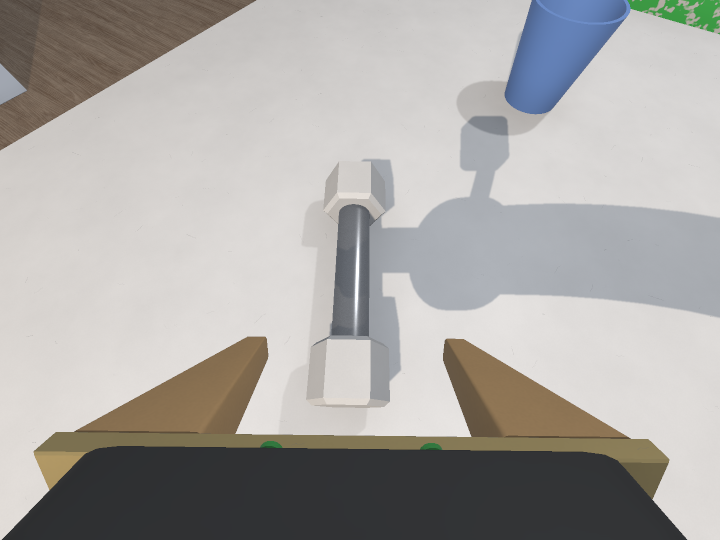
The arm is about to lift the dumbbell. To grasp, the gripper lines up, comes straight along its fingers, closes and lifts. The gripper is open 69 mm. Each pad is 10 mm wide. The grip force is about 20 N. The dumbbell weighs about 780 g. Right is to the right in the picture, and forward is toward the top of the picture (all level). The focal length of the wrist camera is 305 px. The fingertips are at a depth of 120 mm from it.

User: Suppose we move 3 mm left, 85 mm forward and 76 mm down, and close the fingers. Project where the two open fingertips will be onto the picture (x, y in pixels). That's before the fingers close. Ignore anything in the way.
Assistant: (306, 253) and (399, 254)

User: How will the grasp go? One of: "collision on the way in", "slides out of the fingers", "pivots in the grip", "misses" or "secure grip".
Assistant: secure grip

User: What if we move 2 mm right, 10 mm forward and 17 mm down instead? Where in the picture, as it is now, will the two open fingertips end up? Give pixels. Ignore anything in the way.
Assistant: (285, 333) and (436, 335)

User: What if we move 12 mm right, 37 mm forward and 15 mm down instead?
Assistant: (310, 277) and (450, 279)

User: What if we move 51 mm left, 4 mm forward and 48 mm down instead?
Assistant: (197, 359) and (325, 360)

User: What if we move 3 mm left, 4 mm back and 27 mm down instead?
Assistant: (275, 369) and (423, 370)

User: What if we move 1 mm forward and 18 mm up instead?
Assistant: (253, 332) and (456, 334)

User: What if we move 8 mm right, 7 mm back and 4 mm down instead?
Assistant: (287, 368) and (462, 370)

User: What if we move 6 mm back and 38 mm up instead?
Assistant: (227, 337) and (480, 340)
